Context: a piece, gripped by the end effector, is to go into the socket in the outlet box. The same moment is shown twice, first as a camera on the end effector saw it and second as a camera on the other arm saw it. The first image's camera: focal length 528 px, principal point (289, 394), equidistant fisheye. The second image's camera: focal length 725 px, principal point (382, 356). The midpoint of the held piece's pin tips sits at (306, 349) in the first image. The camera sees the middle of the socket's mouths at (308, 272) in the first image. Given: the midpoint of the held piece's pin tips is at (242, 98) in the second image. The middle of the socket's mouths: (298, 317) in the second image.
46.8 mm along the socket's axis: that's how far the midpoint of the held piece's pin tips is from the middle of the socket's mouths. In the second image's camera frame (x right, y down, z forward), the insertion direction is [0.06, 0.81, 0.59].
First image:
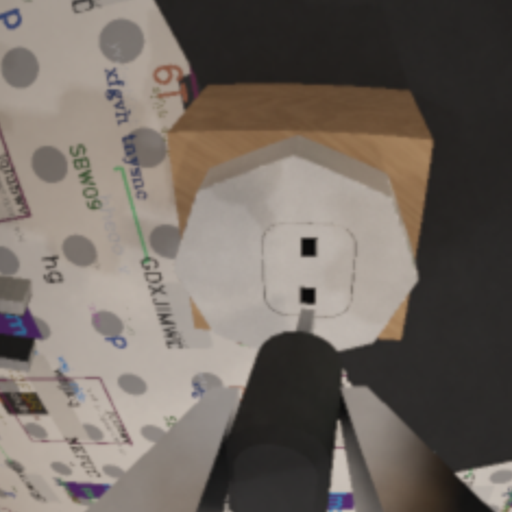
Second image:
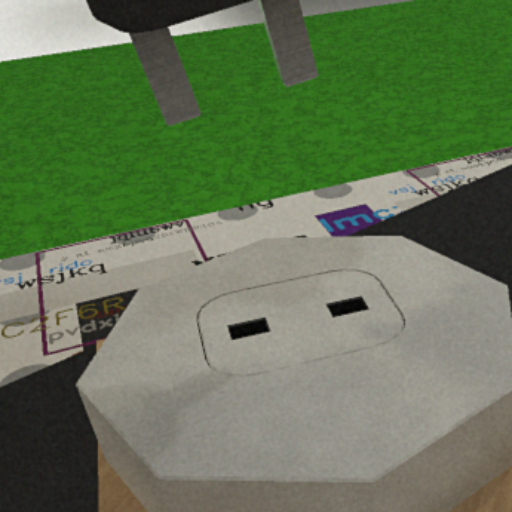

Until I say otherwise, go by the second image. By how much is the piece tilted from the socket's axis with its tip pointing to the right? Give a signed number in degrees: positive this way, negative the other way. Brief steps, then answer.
Tip at (242, 98)
10 mm back along its center line: (223, 42)
If it were straight, that would be at (232, 39)
The difference has a component of 9.1 px to the left
At about 5.9 px/mm, that's 9.1 / 5.9 = 1.5 mm
Its back end leans asin(1.5 / 10) = 9° that way, so its tip points to the right
So: 9
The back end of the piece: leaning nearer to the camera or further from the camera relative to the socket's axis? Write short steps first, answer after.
Tip at (242, 98)
10 mm back along its center line: (223, 42)
If it were straight, that would be at (232, 39)
The difference has a component of 1.1 px nearer to the camera
At about 1.31 px/mm, that's 1.1 / 1.31 = 0.8 mm
Its back end leans asin(0.8 / 10) = 5° that way, so its tip points further from the camera
So: nearer
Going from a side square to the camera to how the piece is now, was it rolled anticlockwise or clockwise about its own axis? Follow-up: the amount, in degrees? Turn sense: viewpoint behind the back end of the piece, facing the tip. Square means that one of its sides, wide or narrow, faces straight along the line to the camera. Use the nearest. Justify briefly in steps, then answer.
Across its tip, its midline runs from (166, 123) to (316, 74)
Square to the camera, that would run from (166, 121) to (317, 76)
So it's rolled about 4° anticlockwise
So: anticlockwise, 4 degrees
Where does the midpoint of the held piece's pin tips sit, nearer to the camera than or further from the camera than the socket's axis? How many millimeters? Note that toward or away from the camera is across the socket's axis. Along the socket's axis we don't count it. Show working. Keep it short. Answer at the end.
The second image: tip at (242, 98), socket at (298, 317)
The first image: tip at (306, 349), socket at (308, 272)
Let g be the gap along the axis, d the offset away from the second image's camera, and s the offset to the right in the second image
s ≈ -4.2 mm
In the second image it looks 40.3 mm out along the axis: 0.84 g + 0.54 d + 0.01 s = 40.3
In the first image it looks 1.8 mm across the axis (right is positive): 1.0 d - 0.07 s = 1.8
Solving: g = 47.1 mm, d = 1.5 mm
So: further, 1.5 mm
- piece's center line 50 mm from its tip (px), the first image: (281, 469)
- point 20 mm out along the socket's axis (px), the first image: (305, 305)
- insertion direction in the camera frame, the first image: [0.08, -0.73, 0.67]
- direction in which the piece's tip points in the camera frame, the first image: [0.14, -0.61, 0.78]
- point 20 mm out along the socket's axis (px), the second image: (286, 233)
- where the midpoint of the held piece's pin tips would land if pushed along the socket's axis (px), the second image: (279, 316)
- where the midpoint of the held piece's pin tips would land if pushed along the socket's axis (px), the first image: (313, 263)
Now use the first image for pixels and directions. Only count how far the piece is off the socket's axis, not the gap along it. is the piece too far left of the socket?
no
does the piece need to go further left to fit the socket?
yes
